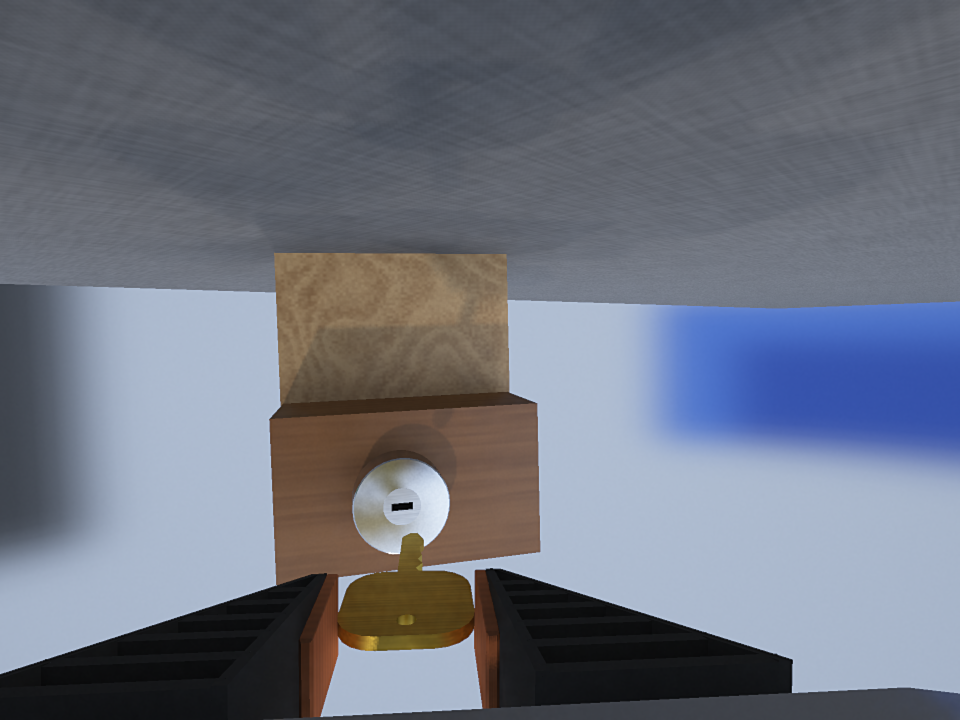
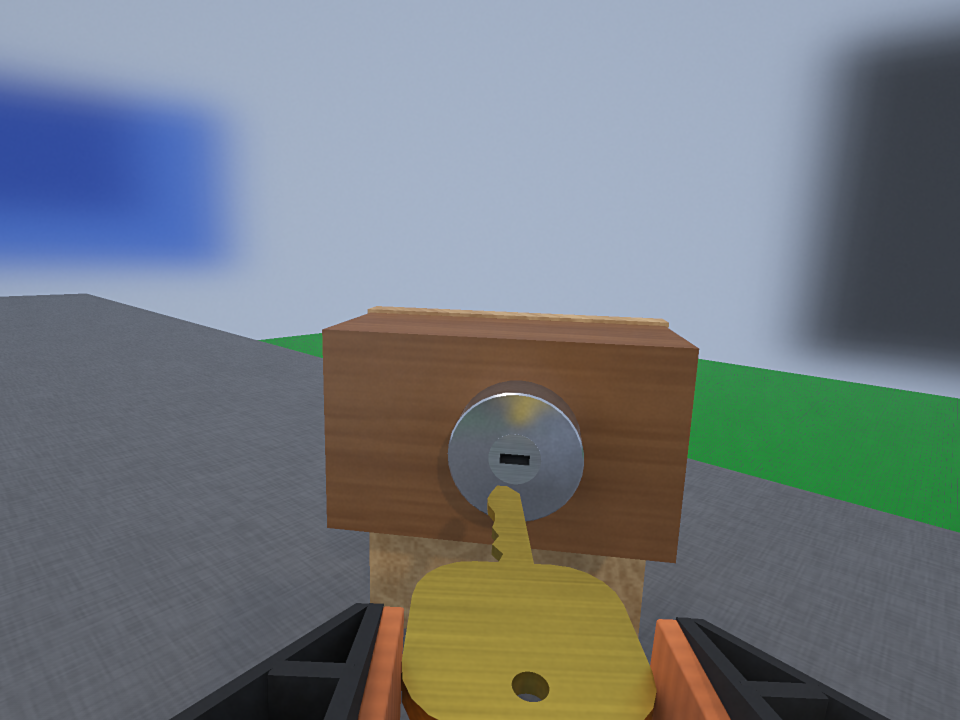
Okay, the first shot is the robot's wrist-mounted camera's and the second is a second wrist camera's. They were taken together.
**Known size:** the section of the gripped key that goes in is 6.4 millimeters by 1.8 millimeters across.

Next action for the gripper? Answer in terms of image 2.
Swing the gripped key's rear end 8.5 deg left, pivoting on its tip. Shift the gripped key 1.5 mm right and 1.8 mm to the far side. Then slide it straight in.
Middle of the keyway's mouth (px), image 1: (402, 506)
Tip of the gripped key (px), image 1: (413, 535)
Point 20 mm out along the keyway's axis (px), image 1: (408, 528)
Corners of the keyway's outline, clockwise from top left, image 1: (391, 503), (412, 501), (413, 509), (391, 511)
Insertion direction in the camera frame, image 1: [-0.22, -0.04, 0.97]
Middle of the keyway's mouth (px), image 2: (514, 459)
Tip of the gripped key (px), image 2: (501, 490)
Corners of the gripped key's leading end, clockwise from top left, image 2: (497, 485), (506, 486), (506, 494), (496, 494)
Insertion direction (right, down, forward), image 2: [0.14, -0.18, 0.97]
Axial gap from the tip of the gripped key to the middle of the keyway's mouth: 21.1 mm
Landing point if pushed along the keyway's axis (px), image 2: (509, 450)
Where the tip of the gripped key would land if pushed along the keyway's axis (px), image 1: (406, 512)
